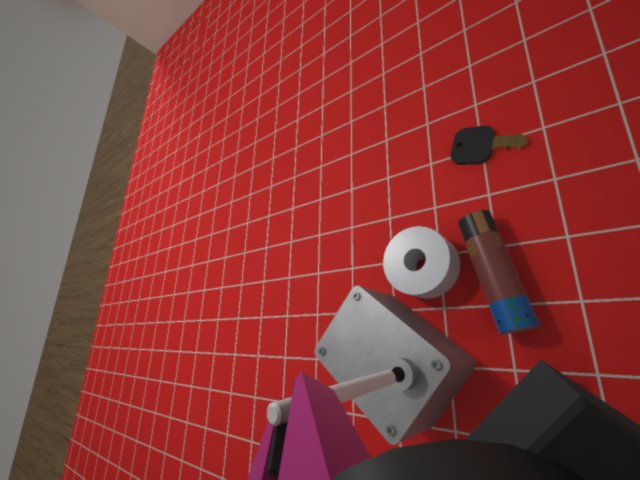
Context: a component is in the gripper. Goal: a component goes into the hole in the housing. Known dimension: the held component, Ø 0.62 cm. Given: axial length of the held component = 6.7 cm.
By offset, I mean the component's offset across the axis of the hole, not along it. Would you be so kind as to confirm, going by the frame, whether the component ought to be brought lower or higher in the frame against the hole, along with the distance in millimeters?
Higher, 0.9 mm
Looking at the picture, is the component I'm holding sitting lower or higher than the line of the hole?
lower
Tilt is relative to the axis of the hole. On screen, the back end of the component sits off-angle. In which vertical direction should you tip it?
Up
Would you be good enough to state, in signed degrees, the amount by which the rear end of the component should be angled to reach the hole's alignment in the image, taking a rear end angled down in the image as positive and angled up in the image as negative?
-5°
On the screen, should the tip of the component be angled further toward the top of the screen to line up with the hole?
No
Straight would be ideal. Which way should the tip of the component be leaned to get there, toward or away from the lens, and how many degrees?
Away from the lens, 4°
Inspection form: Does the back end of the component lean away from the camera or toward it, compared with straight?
The back end leans 4° away from the camera.
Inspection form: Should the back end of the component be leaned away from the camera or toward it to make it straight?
The back end should be leaned 4° toward the camera.
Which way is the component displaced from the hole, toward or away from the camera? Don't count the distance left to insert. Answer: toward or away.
toward
